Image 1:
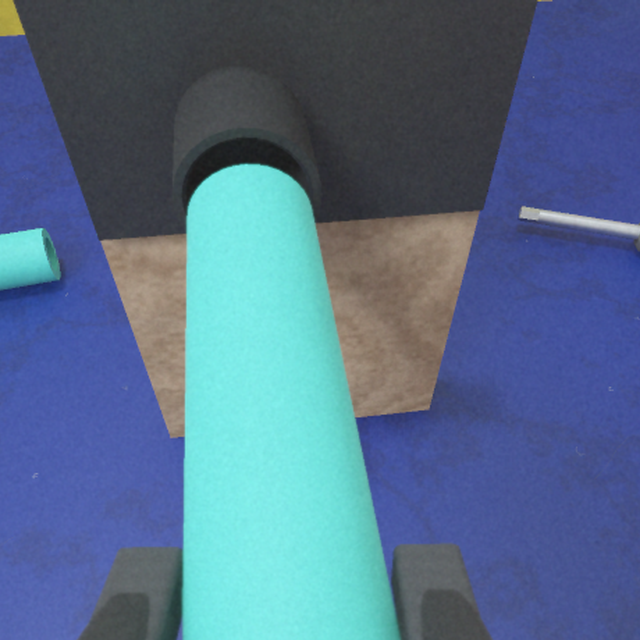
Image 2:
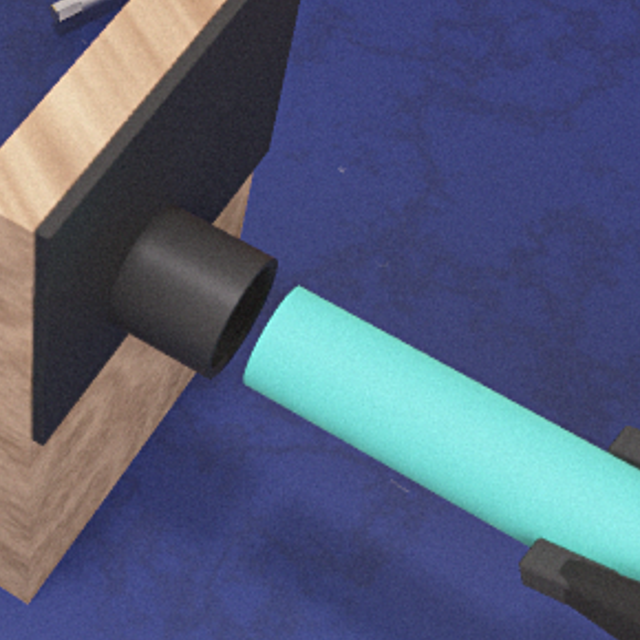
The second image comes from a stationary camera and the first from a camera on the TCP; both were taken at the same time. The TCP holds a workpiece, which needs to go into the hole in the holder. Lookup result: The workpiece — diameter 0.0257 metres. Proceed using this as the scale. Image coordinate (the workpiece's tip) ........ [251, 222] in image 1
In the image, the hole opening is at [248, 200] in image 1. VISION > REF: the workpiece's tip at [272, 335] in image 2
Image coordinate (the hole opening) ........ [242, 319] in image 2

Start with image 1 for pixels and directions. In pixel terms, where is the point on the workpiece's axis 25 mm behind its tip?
[259, 305]

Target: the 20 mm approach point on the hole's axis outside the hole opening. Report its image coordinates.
[255, 260]

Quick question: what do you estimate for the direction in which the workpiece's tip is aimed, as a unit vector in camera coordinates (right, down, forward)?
[-0.13, -0.79, 0.60]

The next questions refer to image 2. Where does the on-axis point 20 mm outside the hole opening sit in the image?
[319, 361]

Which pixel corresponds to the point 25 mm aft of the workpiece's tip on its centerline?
[370, 389]

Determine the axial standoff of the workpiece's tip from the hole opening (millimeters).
7.8

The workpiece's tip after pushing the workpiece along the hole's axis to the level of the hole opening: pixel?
[242, 319]

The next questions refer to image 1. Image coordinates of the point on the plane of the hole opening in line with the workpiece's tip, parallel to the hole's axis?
[248, 200]
